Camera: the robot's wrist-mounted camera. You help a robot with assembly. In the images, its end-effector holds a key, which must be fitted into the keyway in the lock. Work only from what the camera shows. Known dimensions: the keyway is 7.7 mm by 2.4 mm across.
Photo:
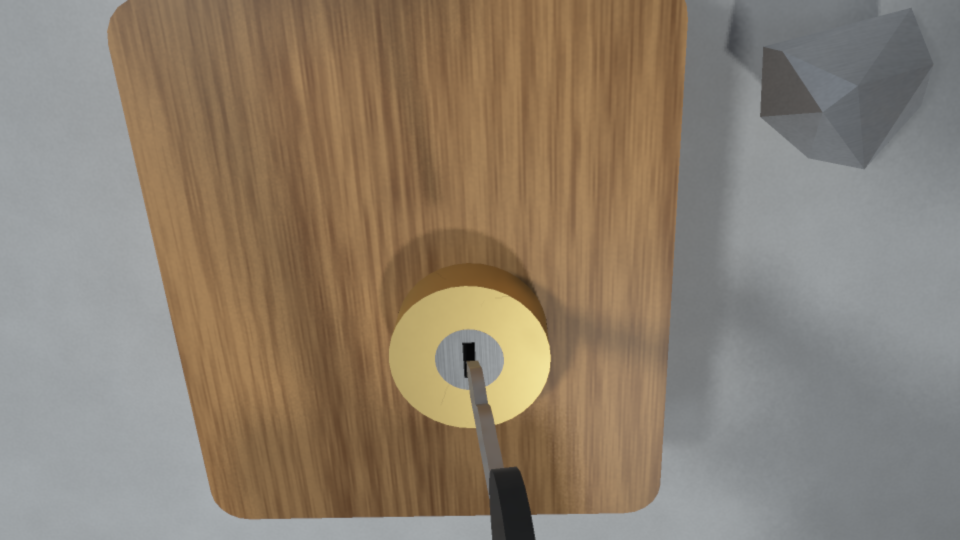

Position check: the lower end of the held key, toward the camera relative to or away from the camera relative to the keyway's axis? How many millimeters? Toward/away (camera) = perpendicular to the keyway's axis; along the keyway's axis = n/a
Toward, 9 mm
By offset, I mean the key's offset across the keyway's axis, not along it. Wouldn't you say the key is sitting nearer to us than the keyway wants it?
Yes
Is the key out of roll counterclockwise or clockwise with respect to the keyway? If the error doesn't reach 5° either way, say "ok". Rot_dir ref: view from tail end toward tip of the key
ok
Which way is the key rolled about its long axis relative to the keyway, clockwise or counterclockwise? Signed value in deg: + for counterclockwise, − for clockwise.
0.0
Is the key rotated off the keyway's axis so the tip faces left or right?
Left
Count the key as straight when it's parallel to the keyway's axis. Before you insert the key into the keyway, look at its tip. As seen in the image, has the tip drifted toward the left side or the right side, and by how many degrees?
The left side, 7.9 degrees
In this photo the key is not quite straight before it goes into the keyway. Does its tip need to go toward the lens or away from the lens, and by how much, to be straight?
Toward the lens, 1.8°
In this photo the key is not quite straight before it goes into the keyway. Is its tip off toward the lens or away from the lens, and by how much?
Away from the lens, 1.8°
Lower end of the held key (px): (472, 366)
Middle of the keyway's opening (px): (469, 360)
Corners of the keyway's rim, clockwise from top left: (462, 342), (474, 342), (476, 377), (464, 377)
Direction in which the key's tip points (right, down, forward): [-0.11, -0.36, 0.92]
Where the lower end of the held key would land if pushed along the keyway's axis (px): (476, 315)
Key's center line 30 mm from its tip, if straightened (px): (463, 487)
